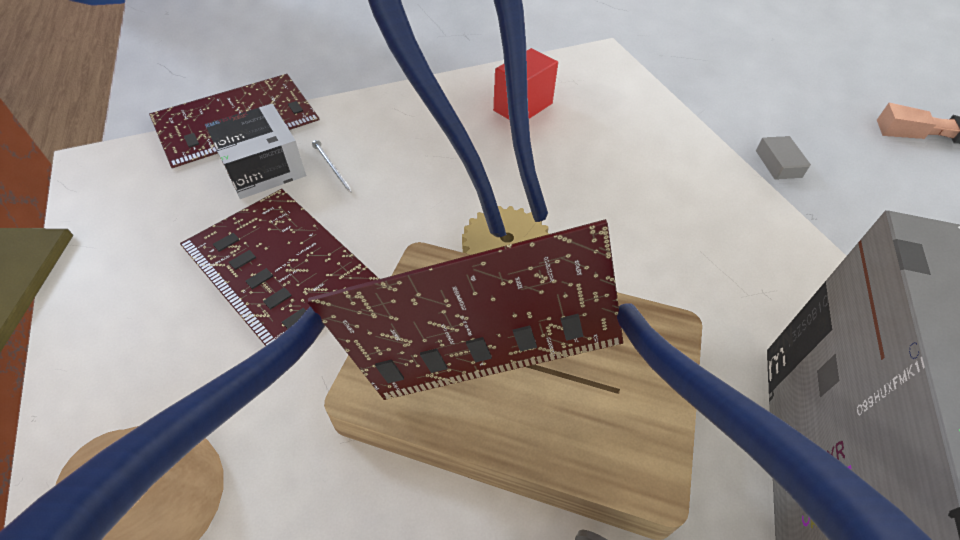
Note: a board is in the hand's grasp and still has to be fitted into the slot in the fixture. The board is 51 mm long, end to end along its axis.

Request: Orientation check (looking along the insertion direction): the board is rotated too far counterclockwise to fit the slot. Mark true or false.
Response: True
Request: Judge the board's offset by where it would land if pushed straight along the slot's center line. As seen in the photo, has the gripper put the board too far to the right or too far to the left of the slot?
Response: It has put it too far to the left.
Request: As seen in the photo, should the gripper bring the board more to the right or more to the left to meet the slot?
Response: It should bring it more to the right.
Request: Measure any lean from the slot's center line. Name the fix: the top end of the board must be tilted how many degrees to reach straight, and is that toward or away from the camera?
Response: 3 degrees toward the camera
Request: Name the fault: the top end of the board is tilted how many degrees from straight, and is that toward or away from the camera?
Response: 3 degrees away from the camera
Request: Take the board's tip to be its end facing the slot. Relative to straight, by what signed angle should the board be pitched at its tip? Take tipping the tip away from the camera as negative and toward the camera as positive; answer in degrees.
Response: -3°
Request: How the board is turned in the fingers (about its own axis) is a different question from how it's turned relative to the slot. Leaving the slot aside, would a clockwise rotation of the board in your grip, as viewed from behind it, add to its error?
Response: No
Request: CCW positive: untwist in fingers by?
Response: -6°
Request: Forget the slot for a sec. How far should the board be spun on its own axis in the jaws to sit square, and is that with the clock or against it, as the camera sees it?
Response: 6 degrees with the clock
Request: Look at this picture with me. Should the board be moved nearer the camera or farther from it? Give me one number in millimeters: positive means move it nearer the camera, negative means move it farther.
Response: -12.3 mm
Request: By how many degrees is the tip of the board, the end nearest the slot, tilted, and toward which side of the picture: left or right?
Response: 17° to the right
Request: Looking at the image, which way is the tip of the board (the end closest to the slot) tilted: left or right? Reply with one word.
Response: right
